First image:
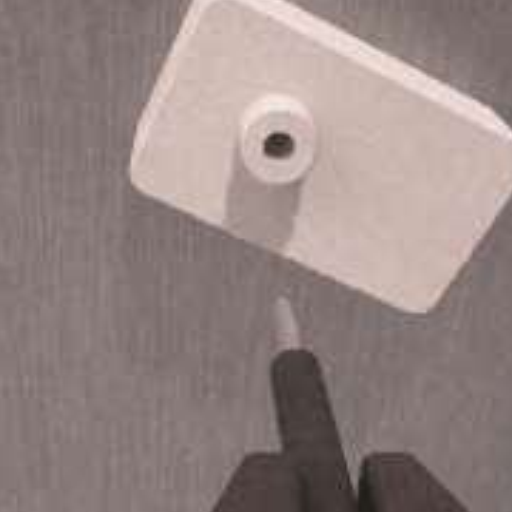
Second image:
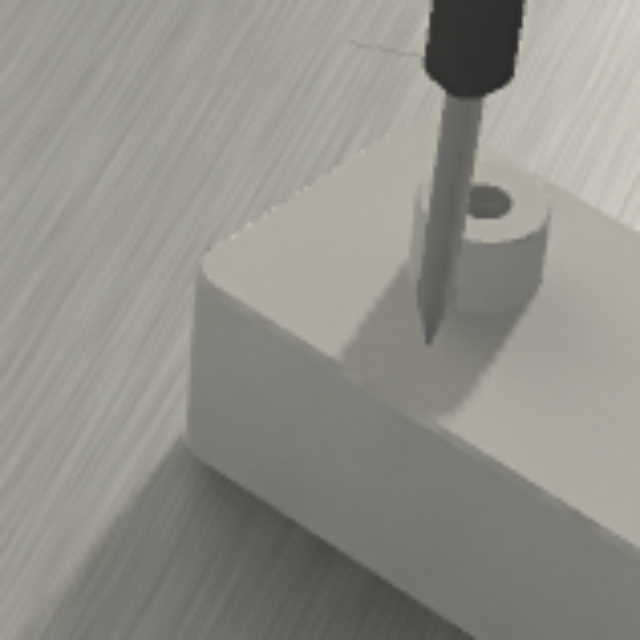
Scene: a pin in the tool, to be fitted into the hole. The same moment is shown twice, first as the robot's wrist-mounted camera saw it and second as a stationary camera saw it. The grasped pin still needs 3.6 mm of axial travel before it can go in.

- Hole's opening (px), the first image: (279, 148)
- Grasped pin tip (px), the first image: (279, 296)
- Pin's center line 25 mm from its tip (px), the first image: (290, 350)
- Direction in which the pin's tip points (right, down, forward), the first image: [-0.01, -0.49, 0.87]
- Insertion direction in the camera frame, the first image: [0.00, -0.55, 0.84]
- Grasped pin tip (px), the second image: (428, 344)
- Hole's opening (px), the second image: (484, 201)
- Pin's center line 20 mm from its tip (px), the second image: (452, 182)
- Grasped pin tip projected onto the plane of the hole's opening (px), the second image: (425, 370)
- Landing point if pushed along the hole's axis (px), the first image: (278, 289)

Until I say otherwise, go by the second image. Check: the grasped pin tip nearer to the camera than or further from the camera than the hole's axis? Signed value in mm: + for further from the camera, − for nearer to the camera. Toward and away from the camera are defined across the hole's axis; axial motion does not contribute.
-30.1

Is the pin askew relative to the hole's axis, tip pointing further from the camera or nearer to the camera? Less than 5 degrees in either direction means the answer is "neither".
neither

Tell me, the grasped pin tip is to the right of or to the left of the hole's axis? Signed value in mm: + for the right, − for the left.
-4.0

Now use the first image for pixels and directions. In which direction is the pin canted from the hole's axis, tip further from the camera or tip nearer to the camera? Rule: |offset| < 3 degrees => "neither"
Further

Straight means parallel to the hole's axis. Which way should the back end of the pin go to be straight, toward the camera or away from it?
Away from the camera, by 4°.
